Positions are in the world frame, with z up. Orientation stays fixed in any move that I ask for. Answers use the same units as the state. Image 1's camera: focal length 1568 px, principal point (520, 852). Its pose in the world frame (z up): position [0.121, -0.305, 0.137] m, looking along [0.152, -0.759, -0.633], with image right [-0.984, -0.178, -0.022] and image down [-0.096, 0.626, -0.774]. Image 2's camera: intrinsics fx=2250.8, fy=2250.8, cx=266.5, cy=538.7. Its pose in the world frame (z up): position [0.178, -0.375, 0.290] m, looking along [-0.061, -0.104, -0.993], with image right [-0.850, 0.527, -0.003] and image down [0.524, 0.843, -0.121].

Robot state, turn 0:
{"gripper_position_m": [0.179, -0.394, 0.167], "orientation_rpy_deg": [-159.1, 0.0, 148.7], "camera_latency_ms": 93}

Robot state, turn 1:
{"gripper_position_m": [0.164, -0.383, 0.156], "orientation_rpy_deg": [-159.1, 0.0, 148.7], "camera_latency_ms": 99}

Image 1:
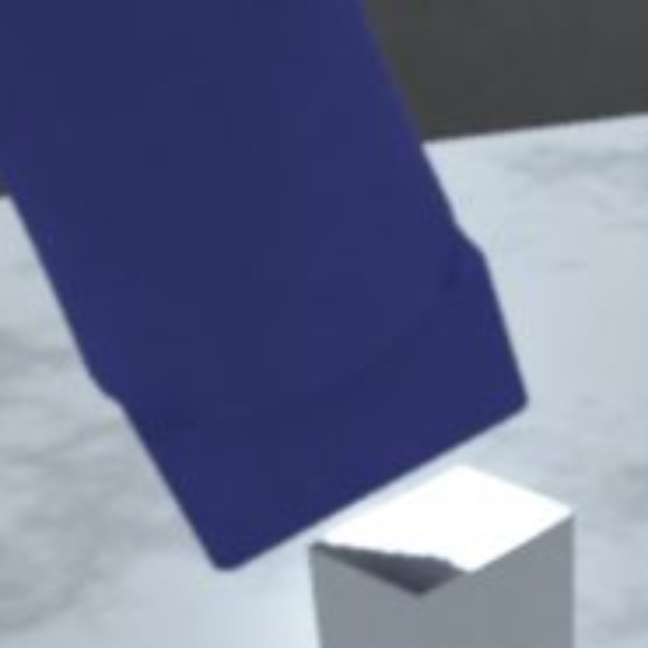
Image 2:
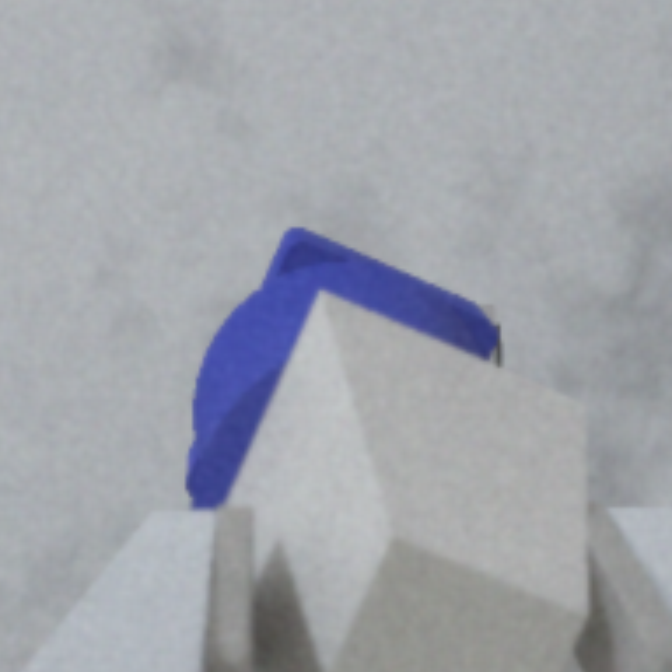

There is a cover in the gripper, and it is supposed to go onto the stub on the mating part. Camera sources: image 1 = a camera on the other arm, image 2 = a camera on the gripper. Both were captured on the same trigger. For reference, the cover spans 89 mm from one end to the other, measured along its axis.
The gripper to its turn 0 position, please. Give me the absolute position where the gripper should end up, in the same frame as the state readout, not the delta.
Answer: [0.179, -0.394, 0.167]
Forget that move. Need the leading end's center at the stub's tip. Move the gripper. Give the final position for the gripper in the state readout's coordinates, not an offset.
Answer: [0.155, -0.379, 0.150]
